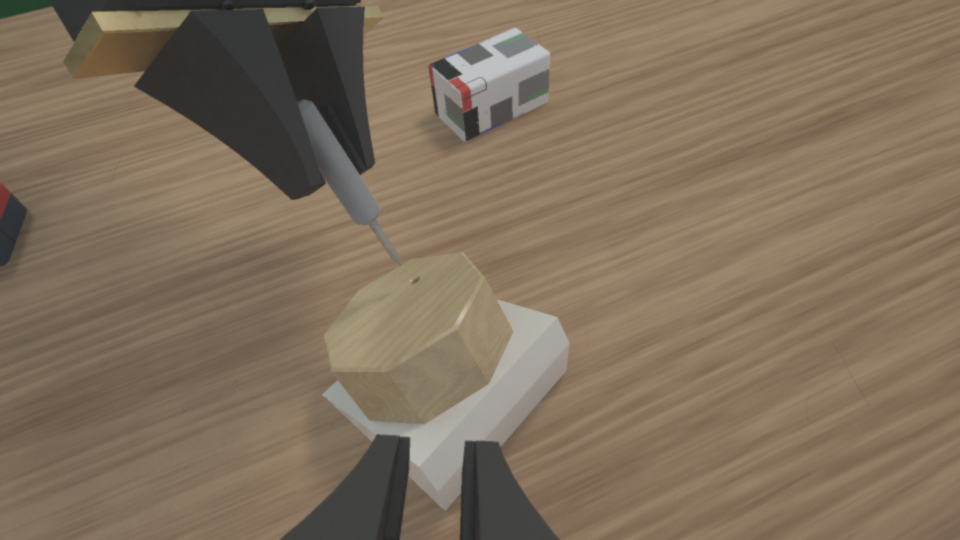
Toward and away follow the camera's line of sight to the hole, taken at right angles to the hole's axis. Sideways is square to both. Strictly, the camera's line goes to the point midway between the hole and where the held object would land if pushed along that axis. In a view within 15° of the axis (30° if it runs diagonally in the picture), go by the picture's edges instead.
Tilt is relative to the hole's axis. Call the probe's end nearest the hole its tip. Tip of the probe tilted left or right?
Right

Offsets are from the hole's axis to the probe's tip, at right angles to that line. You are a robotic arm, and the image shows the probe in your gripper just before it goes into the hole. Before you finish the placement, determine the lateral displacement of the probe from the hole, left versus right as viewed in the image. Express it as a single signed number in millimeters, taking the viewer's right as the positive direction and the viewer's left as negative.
-1.4 mm

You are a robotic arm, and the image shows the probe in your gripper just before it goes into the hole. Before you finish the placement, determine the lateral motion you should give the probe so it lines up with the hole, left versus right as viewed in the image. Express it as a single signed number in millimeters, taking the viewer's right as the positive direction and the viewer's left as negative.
+1.4 mm

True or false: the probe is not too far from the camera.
True

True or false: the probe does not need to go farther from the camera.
False

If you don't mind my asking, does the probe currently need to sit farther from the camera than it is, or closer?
farther
